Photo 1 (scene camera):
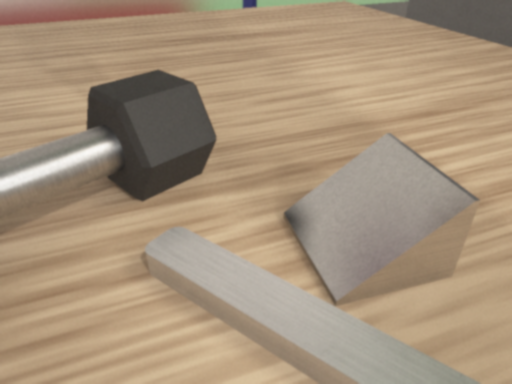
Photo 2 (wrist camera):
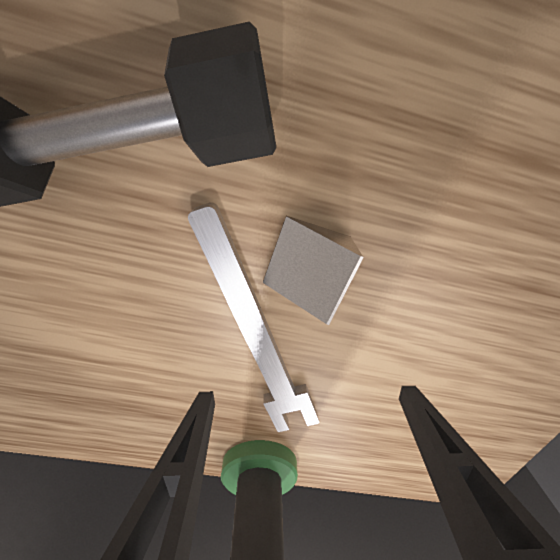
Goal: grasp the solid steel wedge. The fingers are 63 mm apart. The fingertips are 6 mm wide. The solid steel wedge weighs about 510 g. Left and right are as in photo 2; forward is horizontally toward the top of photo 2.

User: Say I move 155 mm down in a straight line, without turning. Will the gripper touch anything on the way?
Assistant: Yes.
